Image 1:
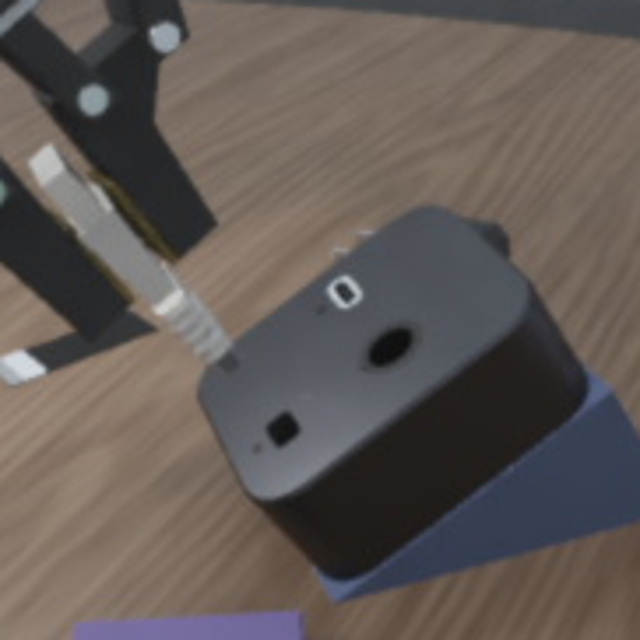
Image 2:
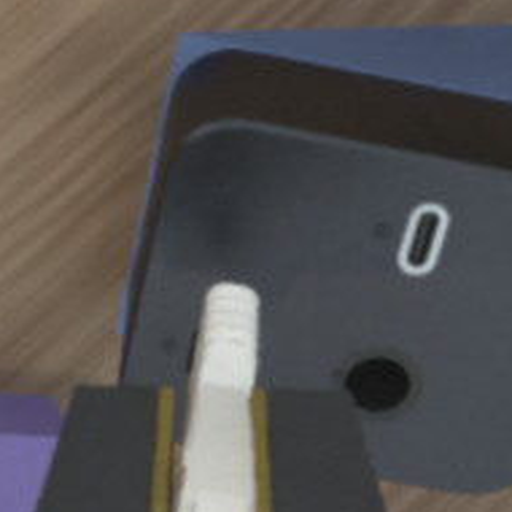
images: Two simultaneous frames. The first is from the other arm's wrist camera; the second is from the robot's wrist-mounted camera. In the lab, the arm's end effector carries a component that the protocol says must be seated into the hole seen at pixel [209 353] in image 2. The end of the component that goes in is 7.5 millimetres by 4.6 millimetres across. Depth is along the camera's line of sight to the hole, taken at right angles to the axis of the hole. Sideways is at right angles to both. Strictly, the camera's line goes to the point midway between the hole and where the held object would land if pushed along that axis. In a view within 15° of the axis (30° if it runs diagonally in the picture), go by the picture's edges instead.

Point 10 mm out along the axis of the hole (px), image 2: [208, 400]

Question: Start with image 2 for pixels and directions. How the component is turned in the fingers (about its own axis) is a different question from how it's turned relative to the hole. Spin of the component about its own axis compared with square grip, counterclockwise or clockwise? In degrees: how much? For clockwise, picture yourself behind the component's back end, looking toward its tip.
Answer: 9° clockwise

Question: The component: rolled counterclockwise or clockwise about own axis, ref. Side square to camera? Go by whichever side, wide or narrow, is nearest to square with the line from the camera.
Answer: Clockwise
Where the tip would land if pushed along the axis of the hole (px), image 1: [258, 395]

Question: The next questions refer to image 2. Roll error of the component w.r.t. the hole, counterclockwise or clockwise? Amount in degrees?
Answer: 2° counterclockwise
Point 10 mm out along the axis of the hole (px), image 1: [251, 392]
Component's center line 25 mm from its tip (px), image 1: [142, 268]

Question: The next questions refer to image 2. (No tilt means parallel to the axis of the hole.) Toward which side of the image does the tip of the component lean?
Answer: Right

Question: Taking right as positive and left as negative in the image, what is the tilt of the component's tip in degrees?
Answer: 2°
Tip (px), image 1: [229, 361]
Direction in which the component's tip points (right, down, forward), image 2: [0.07, -0.36, 0.93]
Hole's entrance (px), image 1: [283, 429]
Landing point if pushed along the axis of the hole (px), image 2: [224, 272]

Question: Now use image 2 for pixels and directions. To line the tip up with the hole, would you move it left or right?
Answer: Left

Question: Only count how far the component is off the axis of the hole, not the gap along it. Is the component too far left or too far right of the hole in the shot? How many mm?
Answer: Right, 2.0 mm
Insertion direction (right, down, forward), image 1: [0.49, 0.65, 0.59]

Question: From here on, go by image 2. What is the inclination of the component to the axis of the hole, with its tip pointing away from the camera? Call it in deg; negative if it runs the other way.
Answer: 1

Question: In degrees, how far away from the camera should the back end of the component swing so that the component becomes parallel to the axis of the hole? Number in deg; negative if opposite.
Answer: 1
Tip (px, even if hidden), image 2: [224, 314]
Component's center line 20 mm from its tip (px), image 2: [218, 418]

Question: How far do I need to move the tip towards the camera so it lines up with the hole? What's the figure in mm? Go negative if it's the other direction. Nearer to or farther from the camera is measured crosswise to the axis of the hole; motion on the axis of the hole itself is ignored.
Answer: -13.0
